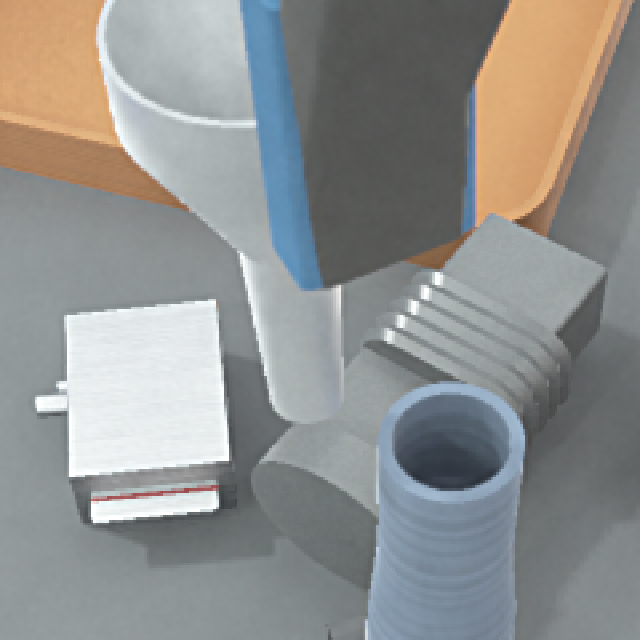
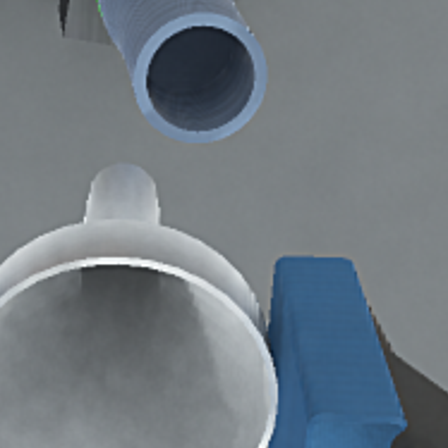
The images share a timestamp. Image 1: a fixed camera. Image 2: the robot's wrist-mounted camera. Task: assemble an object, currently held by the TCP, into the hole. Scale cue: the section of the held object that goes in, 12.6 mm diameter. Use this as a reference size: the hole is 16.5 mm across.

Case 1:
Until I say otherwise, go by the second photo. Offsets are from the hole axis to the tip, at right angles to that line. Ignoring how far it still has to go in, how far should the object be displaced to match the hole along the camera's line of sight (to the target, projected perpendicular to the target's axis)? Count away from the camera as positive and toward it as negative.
-11.4 mm
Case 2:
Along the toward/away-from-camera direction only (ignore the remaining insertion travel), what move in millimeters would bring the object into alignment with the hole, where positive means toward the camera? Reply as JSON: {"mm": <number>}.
{"mm": 11.4}
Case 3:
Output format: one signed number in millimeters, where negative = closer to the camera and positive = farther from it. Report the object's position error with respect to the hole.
11.4
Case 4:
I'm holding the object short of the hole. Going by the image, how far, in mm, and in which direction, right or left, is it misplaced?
16.4 mm, left
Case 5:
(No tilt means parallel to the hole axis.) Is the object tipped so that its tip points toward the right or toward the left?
Its tip points toward the right.
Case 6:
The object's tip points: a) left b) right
b
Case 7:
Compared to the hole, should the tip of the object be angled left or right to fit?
Left.
